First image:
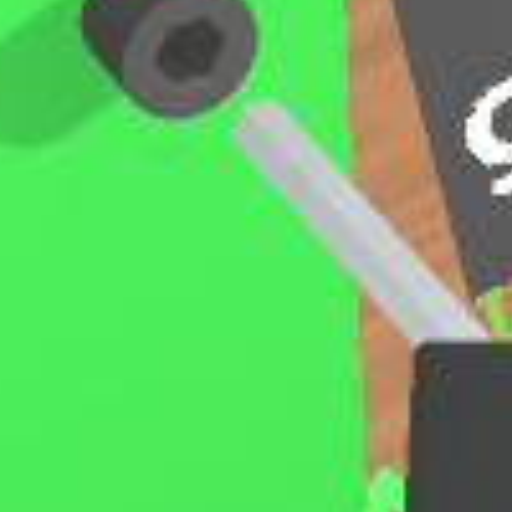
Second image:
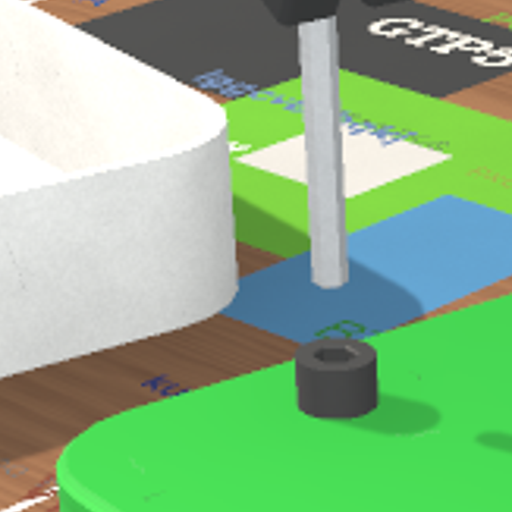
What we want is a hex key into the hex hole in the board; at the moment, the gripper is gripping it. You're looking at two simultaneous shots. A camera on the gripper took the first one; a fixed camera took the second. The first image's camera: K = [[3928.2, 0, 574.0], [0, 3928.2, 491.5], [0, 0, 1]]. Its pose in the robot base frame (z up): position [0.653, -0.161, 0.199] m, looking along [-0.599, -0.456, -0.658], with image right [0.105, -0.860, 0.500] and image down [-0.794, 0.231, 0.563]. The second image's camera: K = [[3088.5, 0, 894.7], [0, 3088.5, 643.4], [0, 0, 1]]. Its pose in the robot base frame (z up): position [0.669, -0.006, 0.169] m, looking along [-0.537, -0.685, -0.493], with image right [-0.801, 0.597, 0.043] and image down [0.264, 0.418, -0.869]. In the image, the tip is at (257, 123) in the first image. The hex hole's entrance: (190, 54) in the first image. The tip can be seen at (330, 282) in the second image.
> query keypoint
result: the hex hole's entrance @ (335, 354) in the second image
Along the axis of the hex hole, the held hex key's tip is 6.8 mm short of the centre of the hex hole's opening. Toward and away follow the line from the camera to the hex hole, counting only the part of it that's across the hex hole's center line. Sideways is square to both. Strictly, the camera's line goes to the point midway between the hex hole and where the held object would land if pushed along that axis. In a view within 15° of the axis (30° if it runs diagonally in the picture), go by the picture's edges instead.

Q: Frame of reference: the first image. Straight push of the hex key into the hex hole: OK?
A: Yes. It's lined up and straight, so slide it straight in.
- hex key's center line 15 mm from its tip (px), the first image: (408, 292)
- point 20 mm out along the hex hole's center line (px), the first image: (386, 273)
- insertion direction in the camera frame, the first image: [-0.50, -0.56, 0.66]
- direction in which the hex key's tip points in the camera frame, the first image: [-0.50, -0.56, 0.66]
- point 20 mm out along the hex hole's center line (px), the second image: (324, 141)
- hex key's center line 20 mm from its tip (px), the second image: (319, 64)
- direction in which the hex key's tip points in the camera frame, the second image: [-0.04, 0.87, 0.49]
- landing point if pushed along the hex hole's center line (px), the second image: (334, 353)
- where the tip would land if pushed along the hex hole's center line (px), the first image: (194, 53)
